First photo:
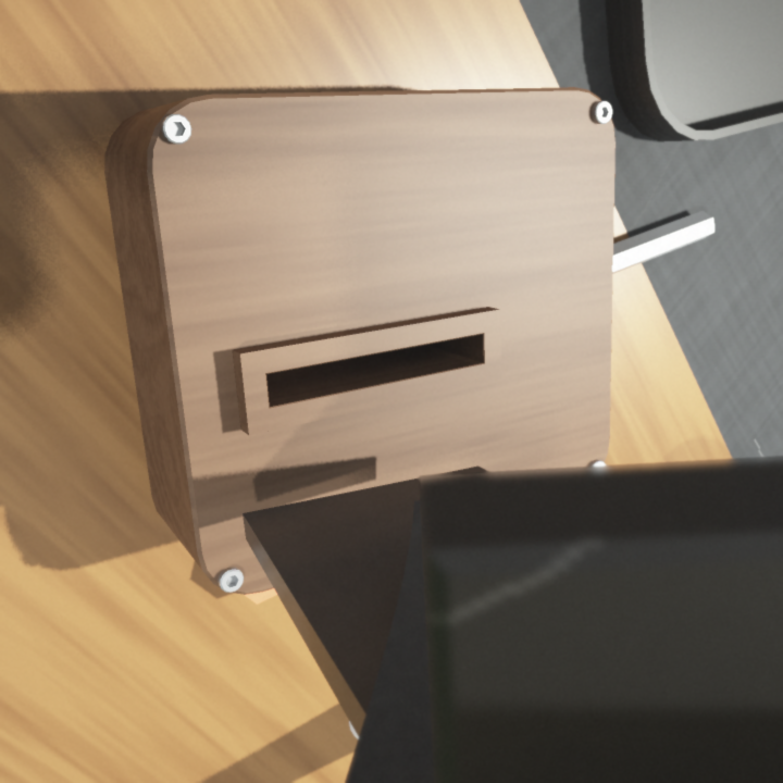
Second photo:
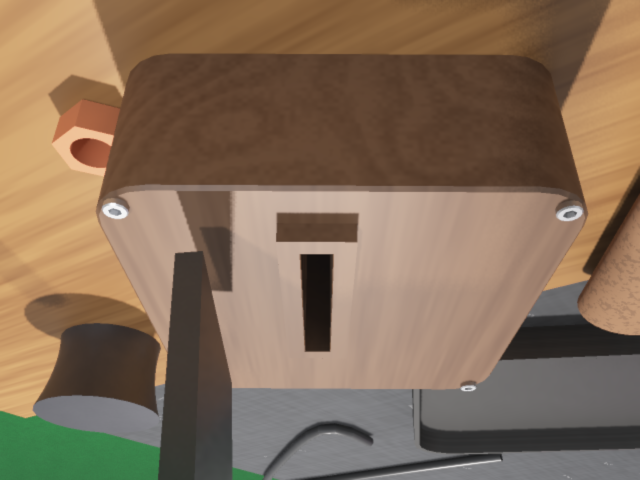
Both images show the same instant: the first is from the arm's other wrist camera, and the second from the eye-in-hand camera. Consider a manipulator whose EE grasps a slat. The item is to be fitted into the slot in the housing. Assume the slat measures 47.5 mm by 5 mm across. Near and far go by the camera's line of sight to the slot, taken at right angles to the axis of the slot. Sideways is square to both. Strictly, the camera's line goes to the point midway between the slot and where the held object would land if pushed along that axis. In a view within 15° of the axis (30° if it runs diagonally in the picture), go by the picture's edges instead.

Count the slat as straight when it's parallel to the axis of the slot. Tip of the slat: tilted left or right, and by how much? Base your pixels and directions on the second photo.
Left by 4.9°
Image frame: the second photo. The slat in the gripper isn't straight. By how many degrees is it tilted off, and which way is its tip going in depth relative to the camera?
10.1°, tip away from the camera
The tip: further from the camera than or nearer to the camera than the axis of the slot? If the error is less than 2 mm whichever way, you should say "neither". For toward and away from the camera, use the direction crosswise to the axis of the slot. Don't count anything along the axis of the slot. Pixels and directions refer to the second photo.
Nearer
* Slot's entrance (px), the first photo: (383, 368)
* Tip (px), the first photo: (366, 500)
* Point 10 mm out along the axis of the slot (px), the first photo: (409, 378)
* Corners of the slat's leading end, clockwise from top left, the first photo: (242, 513), (477, 465), (479, 489), (245, 539)
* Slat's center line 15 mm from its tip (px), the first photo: (393, 523)
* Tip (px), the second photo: (207, 326)
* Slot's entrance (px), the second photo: (317, 309)
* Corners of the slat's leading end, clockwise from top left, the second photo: (174, 252), (202, 250), (232, 382), (210, 384)
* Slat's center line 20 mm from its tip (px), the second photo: (204, 414)
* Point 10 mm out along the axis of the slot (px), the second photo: (316, 350)
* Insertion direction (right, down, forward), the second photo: [0.01, -0.84, 0.54]
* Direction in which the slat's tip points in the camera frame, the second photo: [-0.10, -0.74, 0.67]
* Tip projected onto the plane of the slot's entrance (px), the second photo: (211, 288)
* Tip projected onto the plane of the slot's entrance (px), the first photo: (346, 486)
